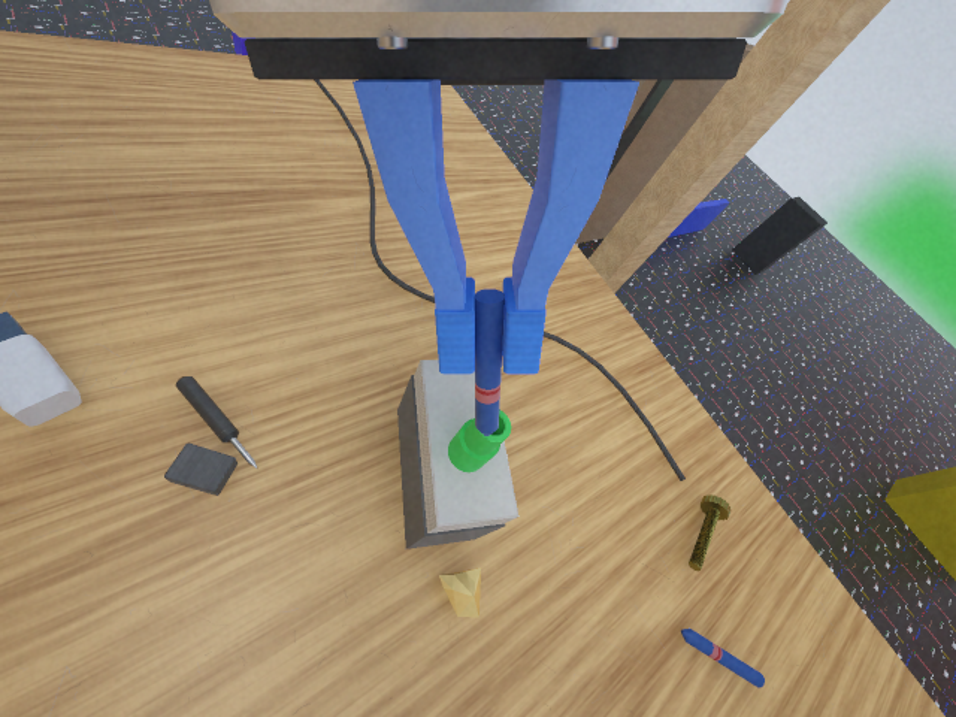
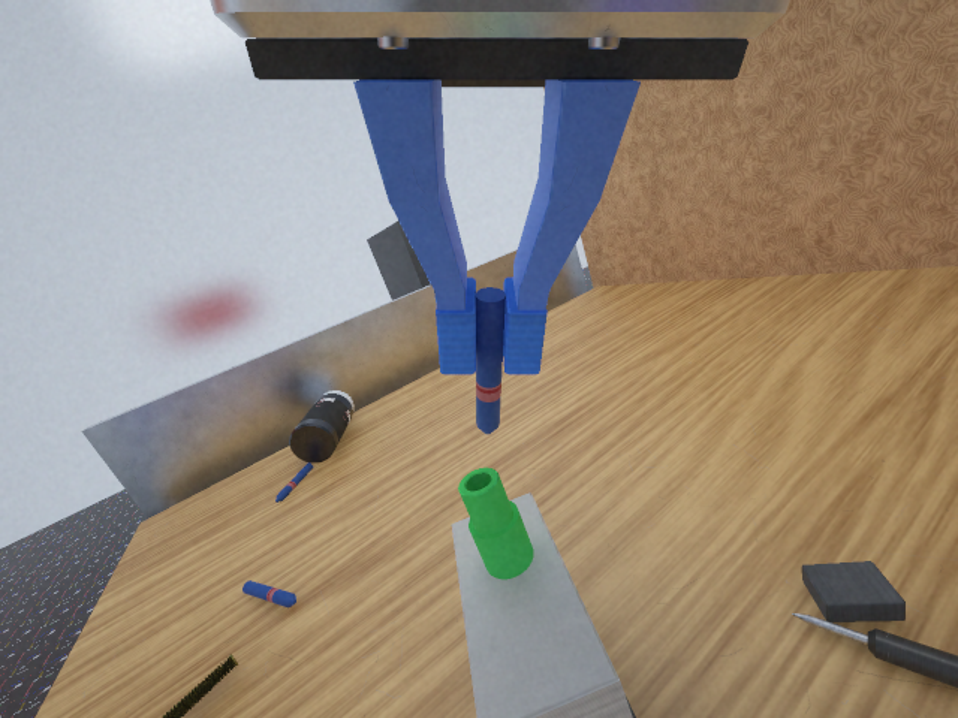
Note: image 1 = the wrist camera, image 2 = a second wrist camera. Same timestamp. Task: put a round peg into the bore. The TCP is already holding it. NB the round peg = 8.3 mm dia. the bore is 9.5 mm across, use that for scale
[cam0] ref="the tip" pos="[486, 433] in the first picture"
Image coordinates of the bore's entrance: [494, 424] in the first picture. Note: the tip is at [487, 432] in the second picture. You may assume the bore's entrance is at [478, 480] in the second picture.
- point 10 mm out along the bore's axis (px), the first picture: [503, 414]
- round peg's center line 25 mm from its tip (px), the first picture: [487, 381]
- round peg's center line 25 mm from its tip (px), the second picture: [488, 380]
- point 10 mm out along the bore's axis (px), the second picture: [468, 457]
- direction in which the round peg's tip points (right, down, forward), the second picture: [0.00, 0.79, 0.62]
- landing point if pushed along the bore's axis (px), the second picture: [497, 459]
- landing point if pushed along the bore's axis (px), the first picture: [476, 444]

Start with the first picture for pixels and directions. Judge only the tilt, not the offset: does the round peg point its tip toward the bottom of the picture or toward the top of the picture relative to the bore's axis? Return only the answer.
down

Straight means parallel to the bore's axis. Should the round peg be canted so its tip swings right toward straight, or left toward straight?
Left

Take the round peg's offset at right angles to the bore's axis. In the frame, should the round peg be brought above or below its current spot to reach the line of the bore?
Above

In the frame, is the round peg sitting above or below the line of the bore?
Below

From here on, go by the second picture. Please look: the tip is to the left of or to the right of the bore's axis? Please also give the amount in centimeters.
0.95 cm right

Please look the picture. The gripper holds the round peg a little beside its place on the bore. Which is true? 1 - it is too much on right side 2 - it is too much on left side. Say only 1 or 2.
1
